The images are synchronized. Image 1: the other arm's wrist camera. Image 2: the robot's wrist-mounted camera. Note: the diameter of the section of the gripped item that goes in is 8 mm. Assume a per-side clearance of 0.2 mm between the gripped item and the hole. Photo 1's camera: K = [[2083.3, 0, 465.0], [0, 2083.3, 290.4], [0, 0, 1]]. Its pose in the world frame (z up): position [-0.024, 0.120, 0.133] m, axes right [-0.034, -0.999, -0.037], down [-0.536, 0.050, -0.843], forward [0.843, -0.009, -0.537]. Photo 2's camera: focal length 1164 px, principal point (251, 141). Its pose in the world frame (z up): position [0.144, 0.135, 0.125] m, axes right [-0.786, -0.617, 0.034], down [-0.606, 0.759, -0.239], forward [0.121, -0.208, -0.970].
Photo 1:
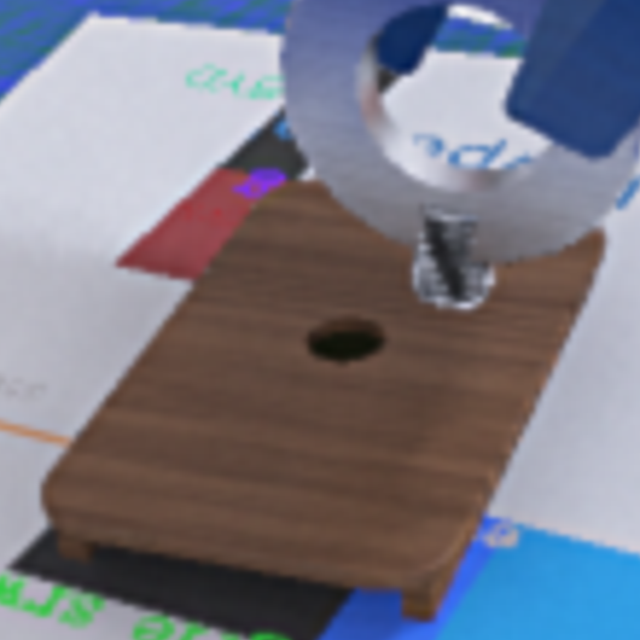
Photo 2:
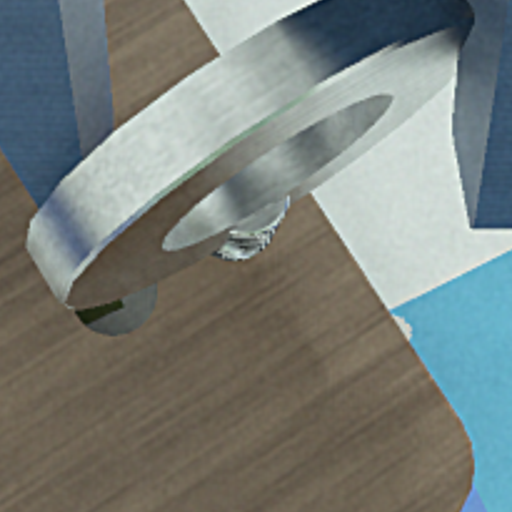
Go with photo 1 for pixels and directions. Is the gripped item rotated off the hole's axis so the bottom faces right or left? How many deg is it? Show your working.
Bottom at (451, 288)
30 mm back along its center line: (468, 20)
If it were straight, that would be at (437, 17)
The difference has a component of 30.1 px right
At about 10.74 px/mm, that's 30.1 / 10.74 = 2.8 mm
Its back end leans asin(2.8 / 30) = 5° that way, so its bottom points left
Final answer: 5° left

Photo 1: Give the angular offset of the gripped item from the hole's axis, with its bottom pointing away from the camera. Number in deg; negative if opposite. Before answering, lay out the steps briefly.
Bottom at (451, 288)
30 mm back along its center line: (468, 20)
If it were straight, that would be at (437, 17)
The difference has a component of 3.1 px closer to the camera
At about 4.6 px/mm, that's 3.1 / 4.6 = 0.7 mm
Its back end leans asin(0.7 / 30) = 1° that way, so its bottom points farther from the camera
Final answer: 1

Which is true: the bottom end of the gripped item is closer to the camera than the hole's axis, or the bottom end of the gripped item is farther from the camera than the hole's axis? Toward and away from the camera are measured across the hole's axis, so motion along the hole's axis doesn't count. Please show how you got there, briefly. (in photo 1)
Bottom at (451, 288), hole at (346, 339)
Gap along the axis ≈ 9.2 mm
Pushed straight in, it lands at (454, 363)
Its miss has a component of 31.3 px closer to the camera
Scale that way ≈ 5.37 px/mm
Offset = 31.3 / 5.37 = 5.8 mm
Final answer: Closer
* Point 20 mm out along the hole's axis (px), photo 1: (332, 174)
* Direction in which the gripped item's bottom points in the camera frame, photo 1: [-0.06, 0.83, 0.55]
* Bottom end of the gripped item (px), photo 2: (232, 219)
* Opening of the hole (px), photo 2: (114, 291)
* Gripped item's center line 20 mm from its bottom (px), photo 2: (256, 157)
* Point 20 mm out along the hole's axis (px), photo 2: (94, 263)
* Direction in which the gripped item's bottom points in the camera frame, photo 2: [-0.11, 0.30, 0.95]
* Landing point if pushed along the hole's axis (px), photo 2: (230, 236)

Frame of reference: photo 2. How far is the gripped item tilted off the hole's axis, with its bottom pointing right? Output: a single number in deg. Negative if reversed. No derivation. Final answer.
-4

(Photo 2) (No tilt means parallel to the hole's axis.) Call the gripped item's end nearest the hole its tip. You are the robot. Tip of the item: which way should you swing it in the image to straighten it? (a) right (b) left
a

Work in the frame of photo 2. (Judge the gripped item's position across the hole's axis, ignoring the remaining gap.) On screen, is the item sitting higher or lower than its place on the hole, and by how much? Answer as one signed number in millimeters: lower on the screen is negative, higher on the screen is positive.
+5.5 mm

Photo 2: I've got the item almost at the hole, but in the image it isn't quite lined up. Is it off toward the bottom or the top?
top
